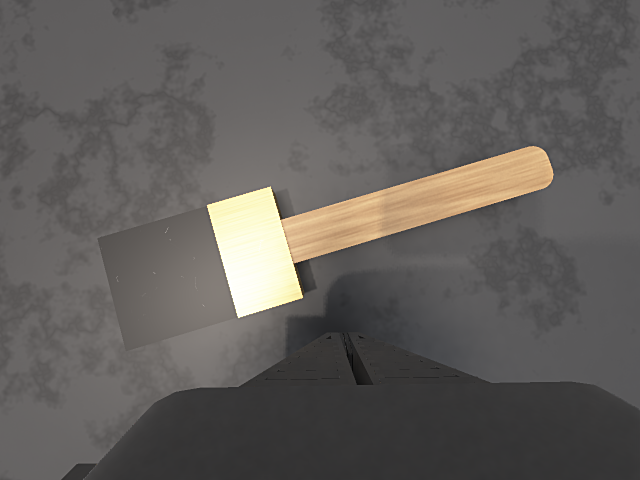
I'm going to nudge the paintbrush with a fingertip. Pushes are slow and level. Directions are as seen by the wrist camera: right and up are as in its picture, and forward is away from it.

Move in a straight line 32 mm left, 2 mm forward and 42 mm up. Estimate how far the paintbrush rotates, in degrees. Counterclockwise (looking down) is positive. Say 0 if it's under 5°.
-18

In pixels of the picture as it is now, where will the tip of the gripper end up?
(267, 243)

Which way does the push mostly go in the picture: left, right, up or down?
up

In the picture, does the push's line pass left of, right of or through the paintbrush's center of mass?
Left of it

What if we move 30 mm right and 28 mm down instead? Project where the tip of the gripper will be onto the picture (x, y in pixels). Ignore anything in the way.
(415, 414)

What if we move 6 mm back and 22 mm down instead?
(344, 409)

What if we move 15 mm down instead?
(342, 384)

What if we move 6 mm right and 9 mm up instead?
(357, 325)
